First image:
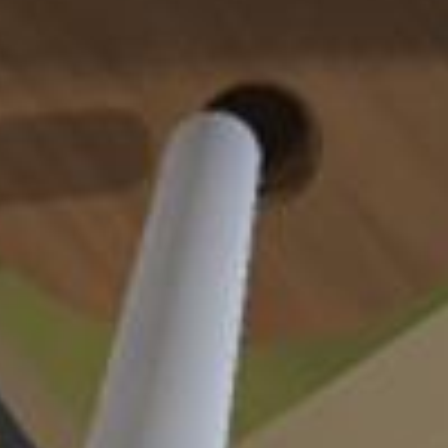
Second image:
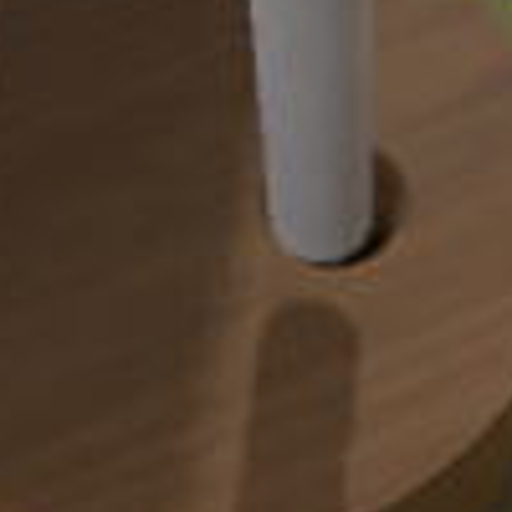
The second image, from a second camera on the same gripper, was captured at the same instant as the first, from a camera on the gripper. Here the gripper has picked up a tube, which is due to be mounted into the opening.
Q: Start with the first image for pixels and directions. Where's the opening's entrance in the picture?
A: [252, 144]
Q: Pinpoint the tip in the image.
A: [212, 156]
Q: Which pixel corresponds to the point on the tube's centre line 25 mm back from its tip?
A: [196, 242]
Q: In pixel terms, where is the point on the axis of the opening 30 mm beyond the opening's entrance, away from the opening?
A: [255, 256]
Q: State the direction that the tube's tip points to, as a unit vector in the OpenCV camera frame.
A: [0.09, -0.31, 0.95]
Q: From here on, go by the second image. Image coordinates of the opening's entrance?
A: [334, 205]
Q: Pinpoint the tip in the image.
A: [321, 214]
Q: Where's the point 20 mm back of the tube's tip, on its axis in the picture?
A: [316, 113]
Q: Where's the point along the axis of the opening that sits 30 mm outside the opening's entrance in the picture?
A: [344, 36]
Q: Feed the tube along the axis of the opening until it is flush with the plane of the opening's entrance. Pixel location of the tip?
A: [319, 241]
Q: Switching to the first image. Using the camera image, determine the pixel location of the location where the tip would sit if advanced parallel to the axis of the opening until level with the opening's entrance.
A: [213, 139]
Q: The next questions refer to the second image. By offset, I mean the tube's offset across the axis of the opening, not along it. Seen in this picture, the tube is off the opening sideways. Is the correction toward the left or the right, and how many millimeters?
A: Toward the right, 1 mm
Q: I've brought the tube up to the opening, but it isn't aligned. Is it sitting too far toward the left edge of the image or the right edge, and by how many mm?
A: The left edge, 1 mm
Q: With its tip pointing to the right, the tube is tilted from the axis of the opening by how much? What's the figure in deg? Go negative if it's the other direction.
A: 2
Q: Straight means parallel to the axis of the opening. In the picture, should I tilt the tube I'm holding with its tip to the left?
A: Yes
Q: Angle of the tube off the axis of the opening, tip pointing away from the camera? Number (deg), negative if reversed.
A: 2
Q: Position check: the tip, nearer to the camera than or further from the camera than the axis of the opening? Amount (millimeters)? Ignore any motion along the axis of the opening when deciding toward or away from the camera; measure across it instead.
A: 4 mm nearer
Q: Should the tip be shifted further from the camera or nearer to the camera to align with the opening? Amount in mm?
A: 4 mm further
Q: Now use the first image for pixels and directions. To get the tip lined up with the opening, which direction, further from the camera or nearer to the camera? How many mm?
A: 1 mm further
